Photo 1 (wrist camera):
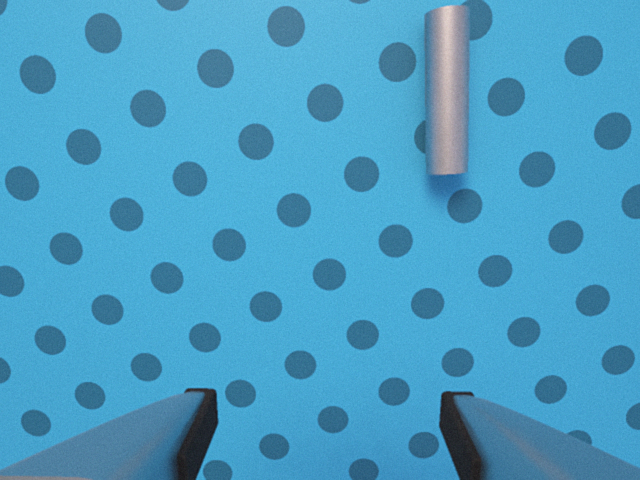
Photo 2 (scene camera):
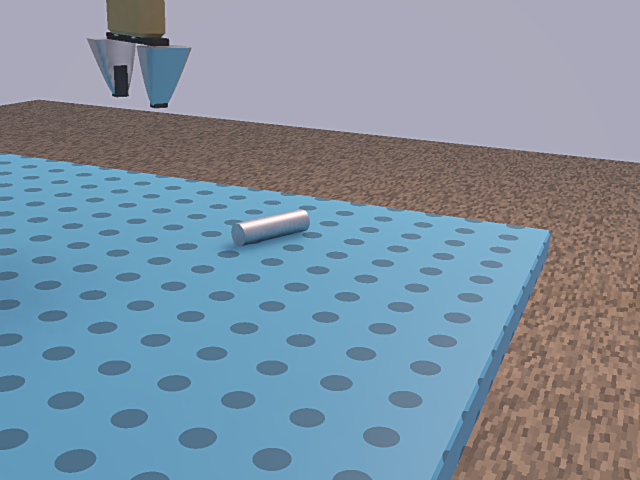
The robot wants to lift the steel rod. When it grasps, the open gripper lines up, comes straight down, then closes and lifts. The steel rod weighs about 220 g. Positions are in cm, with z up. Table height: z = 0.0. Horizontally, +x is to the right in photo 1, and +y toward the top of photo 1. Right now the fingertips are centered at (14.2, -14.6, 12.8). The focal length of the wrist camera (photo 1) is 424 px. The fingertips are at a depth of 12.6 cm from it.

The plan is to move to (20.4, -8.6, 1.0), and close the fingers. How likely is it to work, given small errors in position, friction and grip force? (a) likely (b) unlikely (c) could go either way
c
